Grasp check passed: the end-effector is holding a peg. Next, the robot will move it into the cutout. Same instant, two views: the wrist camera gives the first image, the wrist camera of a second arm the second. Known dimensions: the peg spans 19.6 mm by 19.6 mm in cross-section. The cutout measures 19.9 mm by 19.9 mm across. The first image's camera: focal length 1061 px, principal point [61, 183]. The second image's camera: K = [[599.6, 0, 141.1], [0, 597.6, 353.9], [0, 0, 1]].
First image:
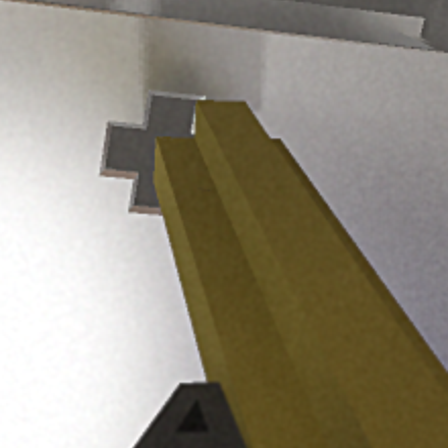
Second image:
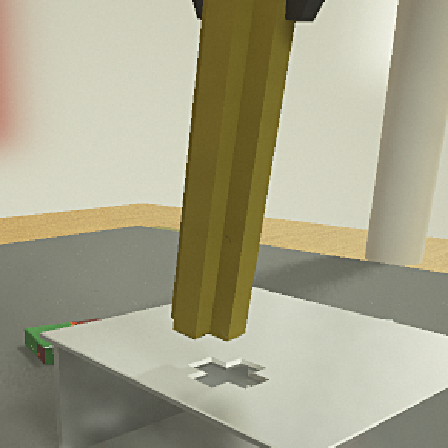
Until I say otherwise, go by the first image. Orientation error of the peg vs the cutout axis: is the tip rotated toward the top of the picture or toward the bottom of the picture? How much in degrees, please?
1° down
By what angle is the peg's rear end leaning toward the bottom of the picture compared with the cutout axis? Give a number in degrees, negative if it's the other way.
-1
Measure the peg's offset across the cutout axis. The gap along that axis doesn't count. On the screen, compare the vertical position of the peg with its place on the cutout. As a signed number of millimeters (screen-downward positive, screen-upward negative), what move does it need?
+2.9 mm
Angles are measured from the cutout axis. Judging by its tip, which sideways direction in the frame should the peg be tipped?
Left
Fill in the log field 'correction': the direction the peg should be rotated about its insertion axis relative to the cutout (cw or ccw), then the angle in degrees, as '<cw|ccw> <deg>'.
cw 7
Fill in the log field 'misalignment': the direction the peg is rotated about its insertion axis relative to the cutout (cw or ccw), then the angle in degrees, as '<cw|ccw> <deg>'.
ccw 7
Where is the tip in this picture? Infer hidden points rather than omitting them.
[215, 159]
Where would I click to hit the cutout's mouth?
[166, 155]
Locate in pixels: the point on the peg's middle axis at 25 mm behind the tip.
[241, 212]
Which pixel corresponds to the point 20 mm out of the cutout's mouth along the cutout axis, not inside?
[191, 194]
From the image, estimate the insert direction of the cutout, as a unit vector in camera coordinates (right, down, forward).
[-0.10, -0.32, 0.94]
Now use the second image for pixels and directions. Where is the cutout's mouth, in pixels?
[227, 371]
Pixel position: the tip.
[206, 328]
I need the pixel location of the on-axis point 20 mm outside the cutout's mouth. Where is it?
[231, 301]
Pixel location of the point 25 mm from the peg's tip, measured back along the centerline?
[218, 237]
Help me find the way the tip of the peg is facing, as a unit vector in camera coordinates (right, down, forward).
[-0.08, 0.90, 0.42]
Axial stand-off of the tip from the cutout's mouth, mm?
12.2 mm
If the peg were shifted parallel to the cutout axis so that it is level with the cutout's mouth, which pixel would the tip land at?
[204, 369]
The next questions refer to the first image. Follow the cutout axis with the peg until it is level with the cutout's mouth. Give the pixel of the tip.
[198, 137]
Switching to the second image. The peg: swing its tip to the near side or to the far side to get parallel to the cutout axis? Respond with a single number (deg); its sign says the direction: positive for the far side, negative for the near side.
-4
